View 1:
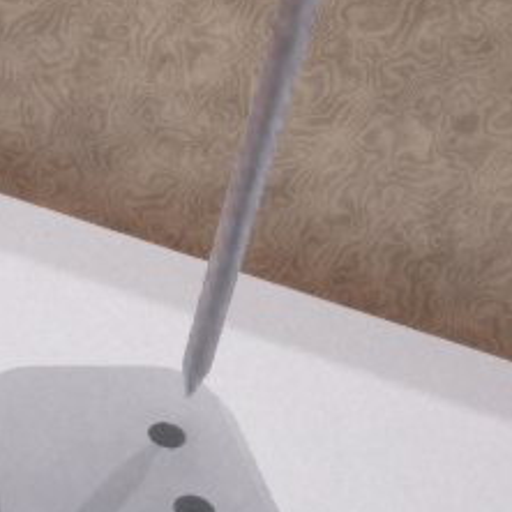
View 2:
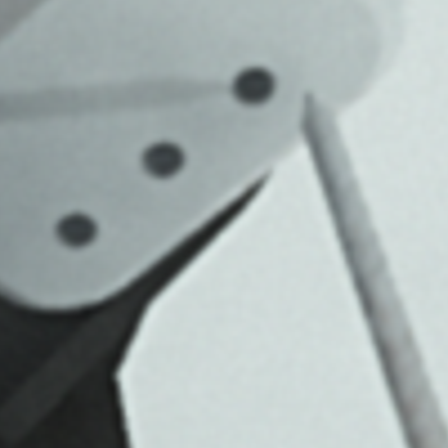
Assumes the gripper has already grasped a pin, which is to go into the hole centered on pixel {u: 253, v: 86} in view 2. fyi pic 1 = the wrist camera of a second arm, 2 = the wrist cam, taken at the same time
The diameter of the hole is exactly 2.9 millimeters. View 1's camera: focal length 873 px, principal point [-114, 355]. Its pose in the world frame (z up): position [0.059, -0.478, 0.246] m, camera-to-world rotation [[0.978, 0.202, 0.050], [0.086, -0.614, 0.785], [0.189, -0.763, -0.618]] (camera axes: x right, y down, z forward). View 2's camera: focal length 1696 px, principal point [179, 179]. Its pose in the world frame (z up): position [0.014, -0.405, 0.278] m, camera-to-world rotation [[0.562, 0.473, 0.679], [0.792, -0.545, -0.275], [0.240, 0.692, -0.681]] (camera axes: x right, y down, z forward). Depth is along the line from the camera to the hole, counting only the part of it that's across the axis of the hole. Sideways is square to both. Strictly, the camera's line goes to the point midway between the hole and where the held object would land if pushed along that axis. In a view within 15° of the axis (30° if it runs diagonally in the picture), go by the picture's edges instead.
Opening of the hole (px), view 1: [167, 435]
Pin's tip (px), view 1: [187, 397]
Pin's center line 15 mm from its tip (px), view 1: [234, 227]
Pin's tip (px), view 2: [308, 93]
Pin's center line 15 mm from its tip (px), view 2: [361, 247]
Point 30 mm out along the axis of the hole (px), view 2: [357, 434]
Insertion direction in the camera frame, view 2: [-0.13, -0.59, 0.80]
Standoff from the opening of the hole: 1.6 mm
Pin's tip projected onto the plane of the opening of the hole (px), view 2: [303, 79]
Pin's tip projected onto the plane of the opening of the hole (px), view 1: [182, 413]
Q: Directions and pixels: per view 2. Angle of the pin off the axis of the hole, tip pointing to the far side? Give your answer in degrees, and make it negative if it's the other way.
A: 0
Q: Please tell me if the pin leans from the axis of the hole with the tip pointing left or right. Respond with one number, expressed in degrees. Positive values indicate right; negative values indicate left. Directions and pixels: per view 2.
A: 0
